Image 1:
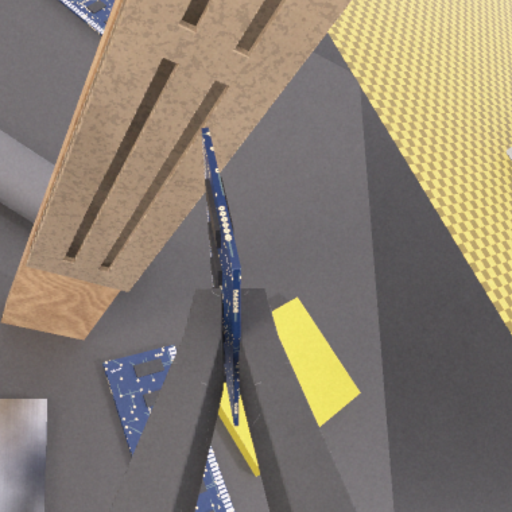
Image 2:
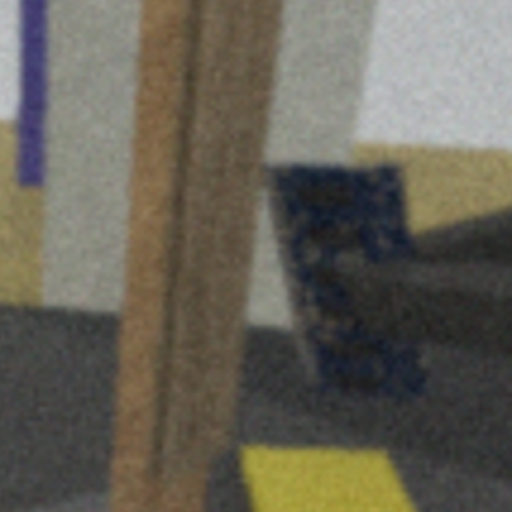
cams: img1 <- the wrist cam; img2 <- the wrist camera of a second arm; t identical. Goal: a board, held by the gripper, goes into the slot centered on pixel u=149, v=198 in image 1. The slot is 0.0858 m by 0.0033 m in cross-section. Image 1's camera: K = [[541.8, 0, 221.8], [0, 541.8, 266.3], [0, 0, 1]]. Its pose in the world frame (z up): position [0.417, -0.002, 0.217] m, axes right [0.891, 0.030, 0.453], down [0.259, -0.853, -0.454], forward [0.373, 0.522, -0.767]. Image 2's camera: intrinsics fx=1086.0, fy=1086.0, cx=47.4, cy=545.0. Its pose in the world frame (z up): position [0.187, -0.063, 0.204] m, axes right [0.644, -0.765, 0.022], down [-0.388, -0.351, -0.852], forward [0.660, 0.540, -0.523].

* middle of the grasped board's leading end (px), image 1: (212, 246)
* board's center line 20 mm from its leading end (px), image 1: (224, 308)
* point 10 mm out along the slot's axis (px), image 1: (145, 229)
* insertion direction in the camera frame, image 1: [0.03, -0.85, 0.52]
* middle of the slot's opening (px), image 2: (229, 292)
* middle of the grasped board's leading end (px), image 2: (286, 288)
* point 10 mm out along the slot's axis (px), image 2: (259, 300)
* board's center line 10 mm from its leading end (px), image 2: (320, 289)
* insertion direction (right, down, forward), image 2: [-0.77, -0.35, 0.54]
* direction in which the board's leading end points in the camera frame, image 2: [-0.85, -0.17, 0.50]
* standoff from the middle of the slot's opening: 7.5 mm
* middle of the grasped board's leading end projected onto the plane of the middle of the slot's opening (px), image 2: (264, 282)
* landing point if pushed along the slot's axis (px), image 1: (213, 224)
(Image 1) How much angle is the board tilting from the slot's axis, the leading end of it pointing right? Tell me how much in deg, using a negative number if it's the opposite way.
-10.9
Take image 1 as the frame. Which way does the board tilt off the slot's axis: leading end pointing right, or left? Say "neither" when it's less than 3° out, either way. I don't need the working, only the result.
left
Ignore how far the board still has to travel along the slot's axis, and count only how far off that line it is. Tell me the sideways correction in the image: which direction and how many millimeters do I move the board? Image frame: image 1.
Left, 18.0 mm
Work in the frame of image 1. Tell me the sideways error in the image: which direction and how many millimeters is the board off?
Right, 18.0 mm
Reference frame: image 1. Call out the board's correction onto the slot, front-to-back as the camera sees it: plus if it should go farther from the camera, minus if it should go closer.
-8.7 mm
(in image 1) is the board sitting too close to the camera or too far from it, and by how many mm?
too far from the camera, 8.7 mm
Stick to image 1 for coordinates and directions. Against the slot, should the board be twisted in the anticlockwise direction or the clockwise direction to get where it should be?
clockwise
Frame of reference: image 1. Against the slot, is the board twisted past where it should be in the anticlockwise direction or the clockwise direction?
anticlockwise
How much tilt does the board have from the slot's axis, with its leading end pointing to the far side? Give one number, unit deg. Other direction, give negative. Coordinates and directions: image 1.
+4.6
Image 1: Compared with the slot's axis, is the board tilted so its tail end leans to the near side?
yes
